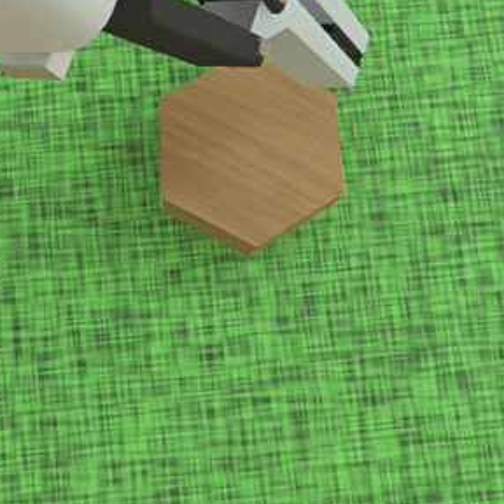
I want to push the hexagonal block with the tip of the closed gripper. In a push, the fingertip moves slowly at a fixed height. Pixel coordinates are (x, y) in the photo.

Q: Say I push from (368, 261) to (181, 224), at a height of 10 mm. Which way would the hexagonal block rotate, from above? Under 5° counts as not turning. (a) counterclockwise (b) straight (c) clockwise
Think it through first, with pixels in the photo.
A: In the photo, it goes mostly left.
The center of mass is at (246, 153).
The push's line passes below the center of mass.
Pushing left, below the center of mass, turns it clockwise.
Answer: c
